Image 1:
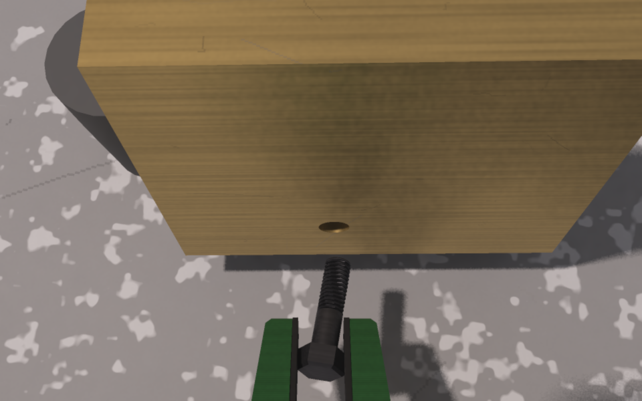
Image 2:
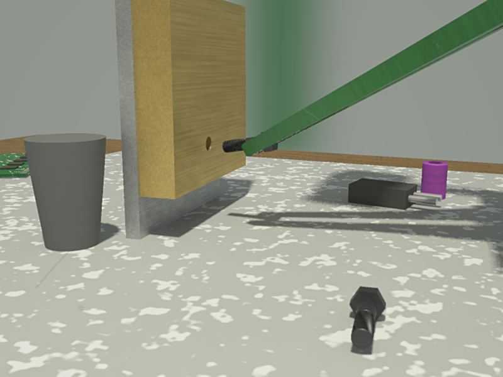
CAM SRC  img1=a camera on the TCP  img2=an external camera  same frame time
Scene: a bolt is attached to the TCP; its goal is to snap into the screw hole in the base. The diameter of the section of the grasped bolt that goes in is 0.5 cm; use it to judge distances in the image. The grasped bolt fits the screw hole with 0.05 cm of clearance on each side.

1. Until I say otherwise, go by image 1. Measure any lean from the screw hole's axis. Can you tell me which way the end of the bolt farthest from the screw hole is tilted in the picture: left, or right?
Left
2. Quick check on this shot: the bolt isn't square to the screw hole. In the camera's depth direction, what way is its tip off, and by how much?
Away from the camera, 10.4°
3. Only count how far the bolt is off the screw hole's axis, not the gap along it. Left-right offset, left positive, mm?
-0.8 mm
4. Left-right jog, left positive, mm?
0.8 mm
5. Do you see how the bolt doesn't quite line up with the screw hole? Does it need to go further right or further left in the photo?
It needs to go further left.
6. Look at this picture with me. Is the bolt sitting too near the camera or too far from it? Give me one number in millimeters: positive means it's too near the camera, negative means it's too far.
-1.0 mm
